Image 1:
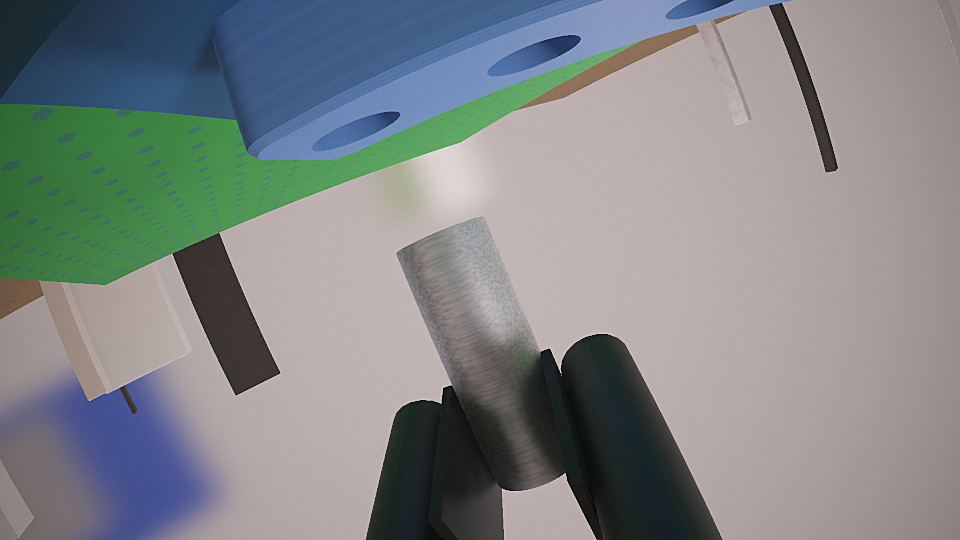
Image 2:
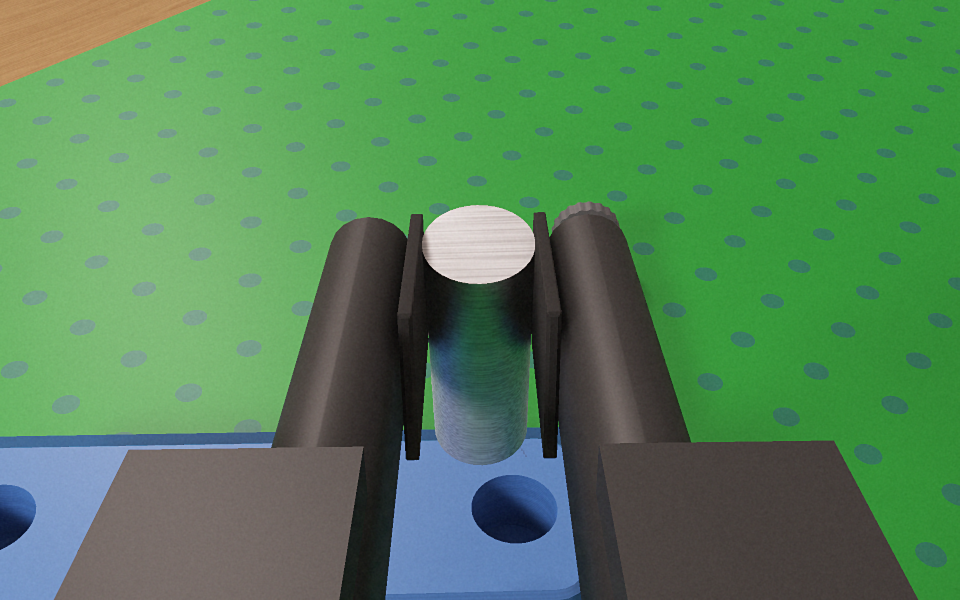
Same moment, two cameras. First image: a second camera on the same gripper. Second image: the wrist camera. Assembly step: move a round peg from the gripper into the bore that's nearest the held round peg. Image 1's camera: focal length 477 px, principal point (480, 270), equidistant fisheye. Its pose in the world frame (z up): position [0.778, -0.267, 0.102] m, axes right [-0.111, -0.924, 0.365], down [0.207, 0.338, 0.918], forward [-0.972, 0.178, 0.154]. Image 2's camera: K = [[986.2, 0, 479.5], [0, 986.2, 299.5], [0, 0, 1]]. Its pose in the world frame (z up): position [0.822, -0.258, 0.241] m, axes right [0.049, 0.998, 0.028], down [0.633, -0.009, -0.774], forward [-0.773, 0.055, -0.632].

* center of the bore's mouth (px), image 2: (514, 508)
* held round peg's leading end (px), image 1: (440, 235)
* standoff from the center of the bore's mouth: 23 mm
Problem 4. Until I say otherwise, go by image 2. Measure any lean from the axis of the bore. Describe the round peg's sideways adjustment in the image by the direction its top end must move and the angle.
Right, 1.6°
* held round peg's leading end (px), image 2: (480, 426)
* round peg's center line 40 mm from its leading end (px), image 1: (524, 433)
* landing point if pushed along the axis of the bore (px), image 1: (392, 115)
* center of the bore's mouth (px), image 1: (355, 131)
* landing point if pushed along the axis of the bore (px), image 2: (477, 506)
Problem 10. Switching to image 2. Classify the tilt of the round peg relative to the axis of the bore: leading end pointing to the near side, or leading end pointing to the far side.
far side
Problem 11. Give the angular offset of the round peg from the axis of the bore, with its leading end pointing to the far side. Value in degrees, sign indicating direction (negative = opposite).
7.9
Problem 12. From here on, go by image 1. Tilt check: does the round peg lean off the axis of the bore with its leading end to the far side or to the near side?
far side
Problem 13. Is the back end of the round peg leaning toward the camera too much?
Yes
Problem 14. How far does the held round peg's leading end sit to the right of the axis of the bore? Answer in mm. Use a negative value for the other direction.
7
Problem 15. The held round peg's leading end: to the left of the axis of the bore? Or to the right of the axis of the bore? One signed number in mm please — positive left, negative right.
-7
